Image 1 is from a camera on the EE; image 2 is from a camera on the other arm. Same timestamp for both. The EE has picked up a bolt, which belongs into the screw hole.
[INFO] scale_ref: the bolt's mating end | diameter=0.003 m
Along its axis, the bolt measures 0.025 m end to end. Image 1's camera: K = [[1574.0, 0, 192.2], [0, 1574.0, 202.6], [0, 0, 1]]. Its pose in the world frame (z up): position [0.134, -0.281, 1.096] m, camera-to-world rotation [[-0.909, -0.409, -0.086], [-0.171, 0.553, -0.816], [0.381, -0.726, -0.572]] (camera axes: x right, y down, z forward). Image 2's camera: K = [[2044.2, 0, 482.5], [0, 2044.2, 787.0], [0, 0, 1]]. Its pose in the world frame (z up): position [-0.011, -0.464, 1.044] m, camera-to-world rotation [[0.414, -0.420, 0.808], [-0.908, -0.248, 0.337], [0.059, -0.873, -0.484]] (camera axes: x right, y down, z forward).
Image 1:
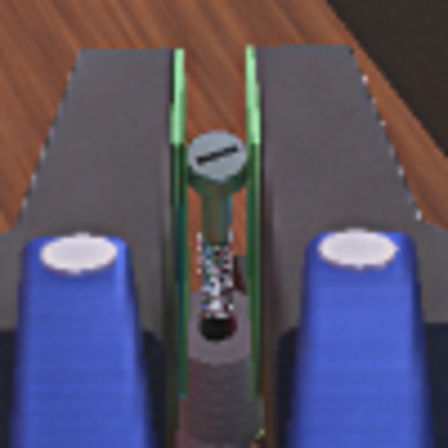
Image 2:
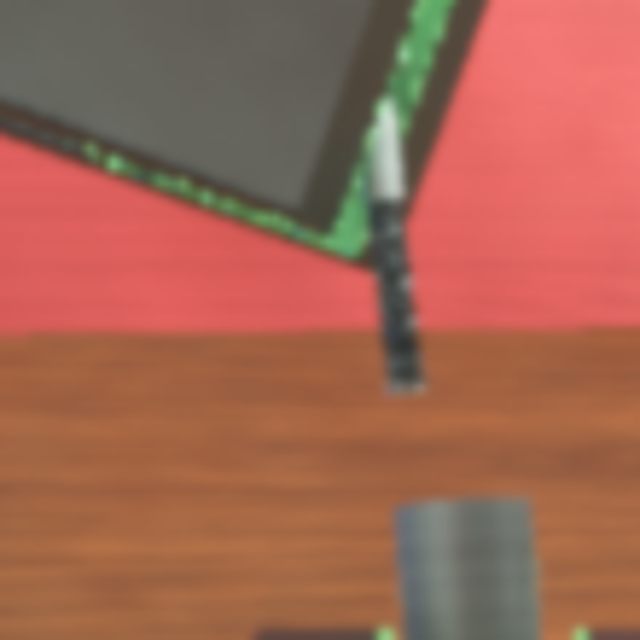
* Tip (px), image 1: (215,306)
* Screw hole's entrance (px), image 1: (217,325)
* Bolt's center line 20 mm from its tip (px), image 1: (216,187)
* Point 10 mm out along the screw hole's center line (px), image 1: (215,268)
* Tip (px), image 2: (407,391)
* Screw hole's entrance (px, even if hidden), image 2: (462,504)
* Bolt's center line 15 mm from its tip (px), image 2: (380,175)
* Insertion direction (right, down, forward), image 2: [0.07, 1.00, 0.05]
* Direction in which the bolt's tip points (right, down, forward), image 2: [0.12, 0.99, 0.06]
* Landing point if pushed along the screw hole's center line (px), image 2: (416,508)
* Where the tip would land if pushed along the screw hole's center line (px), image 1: (216,351)
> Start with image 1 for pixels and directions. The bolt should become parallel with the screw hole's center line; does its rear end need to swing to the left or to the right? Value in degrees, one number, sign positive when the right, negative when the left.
-1
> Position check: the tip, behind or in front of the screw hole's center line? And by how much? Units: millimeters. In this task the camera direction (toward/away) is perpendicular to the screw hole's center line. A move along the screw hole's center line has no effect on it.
In front, 3.3 mm
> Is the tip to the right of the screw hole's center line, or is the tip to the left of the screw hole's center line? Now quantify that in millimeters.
Left, 0.1 mm
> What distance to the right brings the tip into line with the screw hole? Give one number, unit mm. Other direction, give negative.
0.1
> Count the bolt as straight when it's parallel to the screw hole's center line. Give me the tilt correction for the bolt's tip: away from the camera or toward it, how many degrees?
Toward the camera, 3°
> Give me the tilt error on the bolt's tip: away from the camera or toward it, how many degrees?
Away from the camera, 3°
